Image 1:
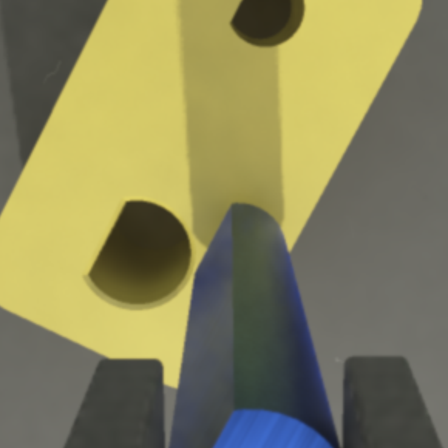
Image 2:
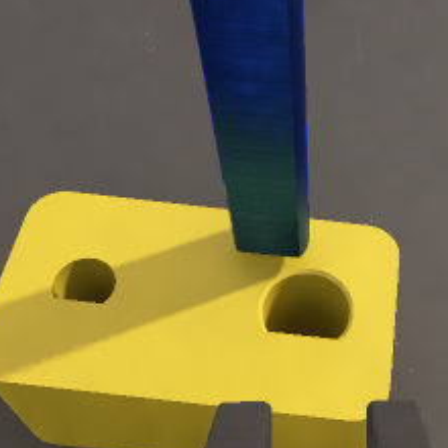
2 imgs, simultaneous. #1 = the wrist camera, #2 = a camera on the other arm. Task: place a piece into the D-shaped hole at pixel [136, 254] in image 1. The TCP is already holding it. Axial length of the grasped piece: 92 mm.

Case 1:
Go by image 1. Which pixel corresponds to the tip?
[237, 250]
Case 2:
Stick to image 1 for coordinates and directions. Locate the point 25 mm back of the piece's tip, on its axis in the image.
[239, 288]
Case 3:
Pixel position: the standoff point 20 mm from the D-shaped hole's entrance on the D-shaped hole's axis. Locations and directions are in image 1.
[123, 286]
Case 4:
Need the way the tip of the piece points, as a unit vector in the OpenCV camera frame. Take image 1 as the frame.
[-0.07, -0.15, 0.99]
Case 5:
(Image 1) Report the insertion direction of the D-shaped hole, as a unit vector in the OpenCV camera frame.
[-0.07, -0.17, 0.98]
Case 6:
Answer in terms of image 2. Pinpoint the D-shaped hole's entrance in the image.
[306, 309]
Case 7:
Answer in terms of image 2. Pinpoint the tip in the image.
[271, 236]
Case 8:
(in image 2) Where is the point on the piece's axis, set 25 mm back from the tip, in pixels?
[265, 172]
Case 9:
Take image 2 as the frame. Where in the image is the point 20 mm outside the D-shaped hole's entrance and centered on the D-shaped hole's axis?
[307, 264]
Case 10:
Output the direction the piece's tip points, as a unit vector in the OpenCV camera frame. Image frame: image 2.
[-0.04, 0.54, 0.84]
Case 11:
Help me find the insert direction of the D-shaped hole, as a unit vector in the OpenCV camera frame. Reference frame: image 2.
[-0.06, 0.54, 0.84]
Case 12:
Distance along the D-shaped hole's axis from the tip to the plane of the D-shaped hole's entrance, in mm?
4.5 mm
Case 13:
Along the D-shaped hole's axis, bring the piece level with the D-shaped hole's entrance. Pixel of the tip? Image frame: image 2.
[272, 246]
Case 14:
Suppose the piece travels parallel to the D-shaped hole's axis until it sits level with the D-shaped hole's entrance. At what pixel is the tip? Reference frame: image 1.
[237, 244]
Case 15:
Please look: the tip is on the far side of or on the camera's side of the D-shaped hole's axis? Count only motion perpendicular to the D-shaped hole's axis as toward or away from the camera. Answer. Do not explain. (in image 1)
Camera's side
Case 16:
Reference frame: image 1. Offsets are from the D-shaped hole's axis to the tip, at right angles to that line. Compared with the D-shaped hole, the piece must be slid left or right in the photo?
Left
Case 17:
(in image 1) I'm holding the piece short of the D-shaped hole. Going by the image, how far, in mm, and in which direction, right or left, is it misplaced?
18.4 mm, right
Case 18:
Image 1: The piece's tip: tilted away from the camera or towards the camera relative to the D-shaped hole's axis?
Away
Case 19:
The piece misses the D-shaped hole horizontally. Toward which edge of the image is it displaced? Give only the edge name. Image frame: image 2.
left
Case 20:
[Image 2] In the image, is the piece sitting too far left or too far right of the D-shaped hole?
Left
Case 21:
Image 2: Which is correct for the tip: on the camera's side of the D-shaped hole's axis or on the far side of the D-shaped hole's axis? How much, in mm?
17.5 mm to the far side
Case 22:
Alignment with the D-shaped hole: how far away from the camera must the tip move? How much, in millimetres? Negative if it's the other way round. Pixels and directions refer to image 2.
-17.5
